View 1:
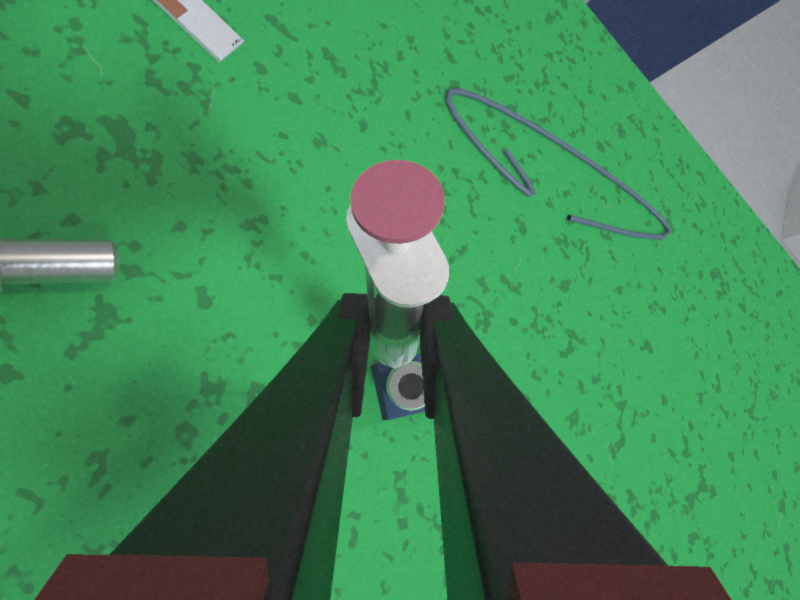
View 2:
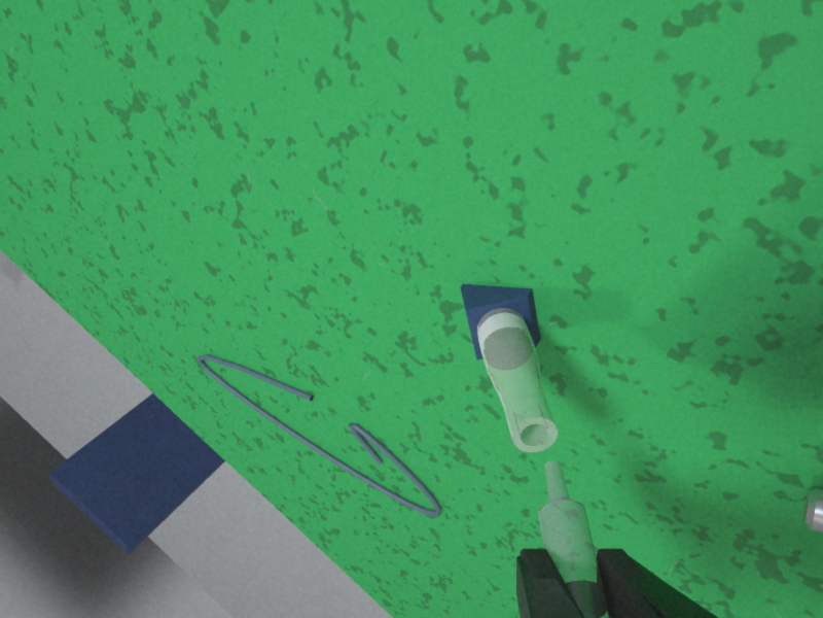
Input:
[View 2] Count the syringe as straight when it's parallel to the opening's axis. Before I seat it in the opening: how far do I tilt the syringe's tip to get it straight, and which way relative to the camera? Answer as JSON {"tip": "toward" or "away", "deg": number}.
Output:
{"tip": "away", "deg": 14}
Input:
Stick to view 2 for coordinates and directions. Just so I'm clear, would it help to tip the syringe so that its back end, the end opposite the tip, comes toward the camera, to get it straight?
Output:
Yes
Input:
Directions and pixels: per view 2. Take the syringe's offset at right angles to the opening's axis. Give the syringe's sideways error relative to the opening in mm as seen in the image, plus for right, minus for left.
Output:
+2 mm
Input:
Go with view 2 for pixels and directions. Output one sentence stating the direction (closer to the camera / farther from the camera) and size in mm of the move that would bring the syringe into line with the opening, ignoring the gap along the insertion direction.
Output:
Move it 9 mm closer to the camera.
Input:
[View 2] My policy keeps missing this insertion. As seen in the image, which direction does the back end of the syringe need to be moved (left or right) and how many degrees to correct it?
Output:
Right, 7 degrees
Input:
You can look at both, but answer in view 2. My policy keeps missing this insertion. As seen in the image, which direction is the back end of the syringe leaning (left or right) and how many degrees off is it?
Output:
Left, 7 degrees
